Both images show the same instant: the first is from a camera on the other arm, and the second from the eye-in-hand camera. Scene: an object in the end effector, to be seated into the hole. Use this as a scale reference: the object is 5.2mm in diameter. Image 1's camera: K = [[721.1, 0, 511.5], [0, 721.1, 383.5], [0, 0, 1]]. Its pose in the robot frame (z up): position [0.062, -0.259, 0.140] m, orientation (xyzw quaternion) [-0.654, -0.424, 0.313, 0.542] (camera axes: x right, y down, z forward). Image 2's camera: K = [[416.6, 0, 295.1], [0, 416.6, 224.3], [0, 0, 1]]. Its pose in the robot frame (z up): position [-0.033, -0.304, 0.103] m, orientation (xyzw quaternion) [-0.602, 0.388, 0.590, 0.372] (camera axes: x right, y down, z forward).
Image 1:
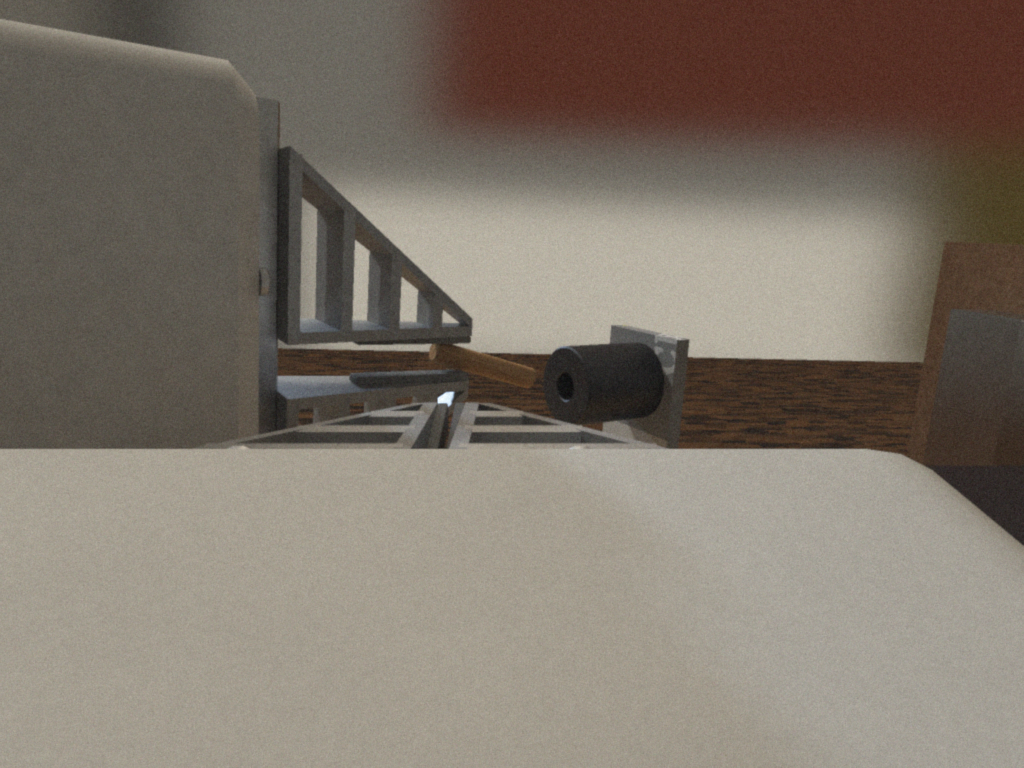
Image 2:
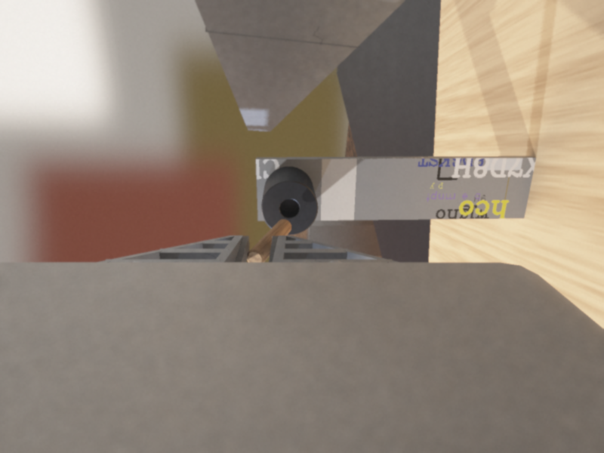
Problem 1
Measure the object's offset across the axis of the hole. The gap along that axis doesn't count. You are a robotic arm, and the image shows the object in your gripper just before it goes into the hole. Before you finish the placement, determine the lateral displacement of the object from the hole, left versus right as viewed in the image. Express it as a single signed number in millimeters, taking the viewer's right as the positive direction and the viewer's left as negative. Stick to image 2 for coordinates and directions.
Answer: -1.9 mm

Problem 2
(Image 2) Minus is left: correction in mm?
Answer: 1.9 mm

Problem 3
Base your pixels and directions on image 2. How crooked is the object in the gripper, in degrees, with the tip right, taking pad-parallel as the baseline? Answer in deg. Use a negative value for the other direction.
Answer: 16

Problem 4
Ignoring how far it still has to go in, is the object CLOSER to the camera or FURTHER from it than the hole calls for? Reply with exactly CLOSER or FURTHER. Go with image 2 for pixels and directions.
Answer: FURTHER
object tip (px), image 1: (530, 378)
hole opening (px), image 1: (564, 386)
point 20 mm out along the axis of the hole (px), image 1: (496, 392)
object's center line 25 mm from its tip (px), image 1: (446, 354)
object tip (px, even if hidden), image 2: (284, 225)
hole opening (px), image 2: (289, 208)
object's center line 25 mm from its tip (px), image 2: (258, 254)
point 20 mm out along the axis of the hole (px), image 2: (290, 228)
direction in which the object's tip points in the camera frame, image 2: [0.27, -0.32, 0.91]
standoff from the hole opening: 8.2 mm
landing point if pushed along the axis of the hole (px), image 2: (284, 218)
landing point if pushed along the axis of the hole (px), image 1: (557, 376)

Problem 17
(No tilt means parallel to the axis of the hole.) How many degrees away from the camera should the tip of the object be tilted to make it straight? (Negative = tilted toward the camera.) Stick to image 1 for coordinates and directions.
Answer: -5°

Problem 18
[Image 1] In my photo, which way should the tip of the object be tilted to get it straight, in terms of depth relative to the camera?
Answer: Toward the camera
